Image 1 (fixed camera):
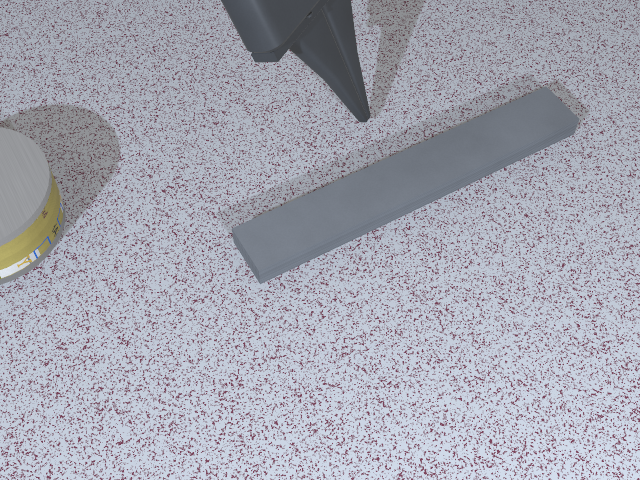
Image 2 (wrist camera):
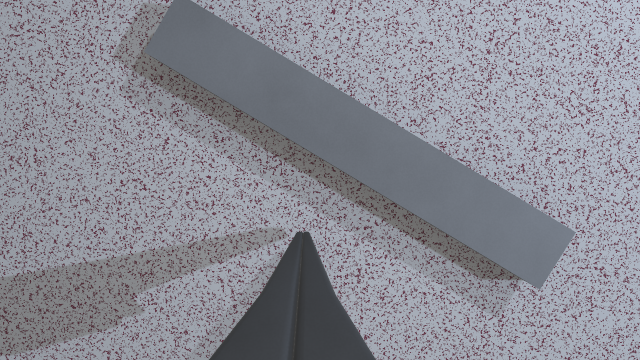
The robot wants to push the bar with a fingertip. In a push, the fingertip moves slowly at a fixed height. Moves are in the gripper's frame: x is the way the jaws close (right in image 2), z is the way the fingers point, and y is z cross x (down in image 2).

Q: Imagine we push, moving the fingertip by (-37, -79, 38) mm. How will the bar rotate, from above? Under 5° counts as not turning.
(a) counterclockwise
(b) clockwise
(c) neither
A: b

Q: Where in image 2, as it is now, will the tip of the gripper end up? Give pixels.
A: (223, 54)

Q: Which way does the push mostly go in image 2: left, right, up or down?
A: up

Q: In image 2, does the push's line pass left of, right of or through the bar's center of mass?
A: Left of it
